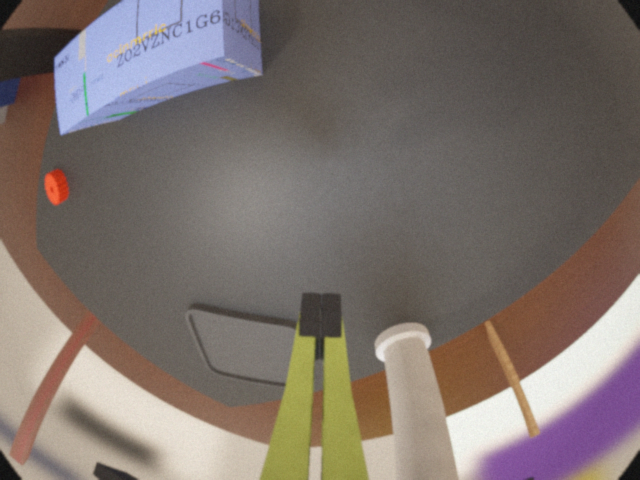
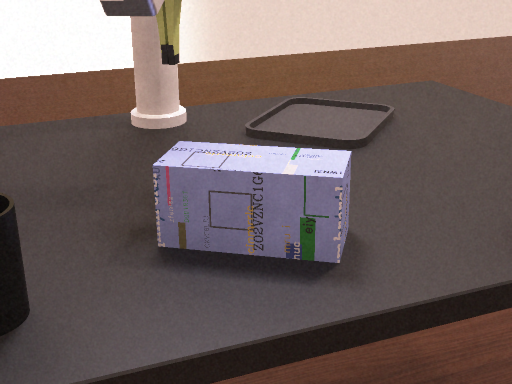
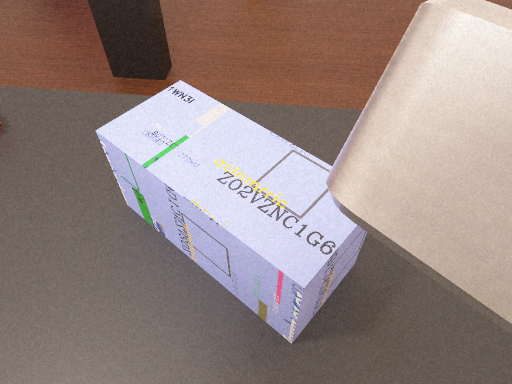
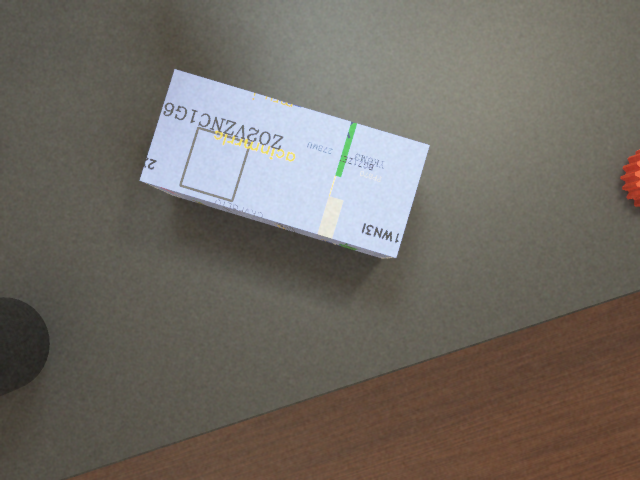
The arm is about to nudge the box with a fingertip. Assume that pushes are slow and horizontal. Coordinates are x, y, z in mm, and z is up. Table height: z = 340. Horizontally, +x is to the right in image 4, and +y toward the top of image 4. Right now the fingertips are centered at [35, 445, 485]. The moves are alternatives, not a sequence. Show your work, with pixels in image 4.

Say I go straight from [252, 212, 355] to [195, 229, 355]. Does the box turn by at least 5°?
Center of mass: [288, 172]
Path: [451, 226] to [380, 205]
The line of the push goes through the center of mass.
That leaves almost no lever to turn it.
Answer: No

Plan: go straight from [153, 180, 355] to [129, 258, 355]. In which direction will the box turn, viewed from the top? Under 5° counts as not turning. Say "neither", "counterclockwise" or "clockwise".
Center of mass: [288, 172]
Path: [328, 265] to [298, 169]
Looking along the push, its line passes 8 mm right of the center of mass.
Pushing on the right turns it counterclockwise.
Answer: counterclockwise
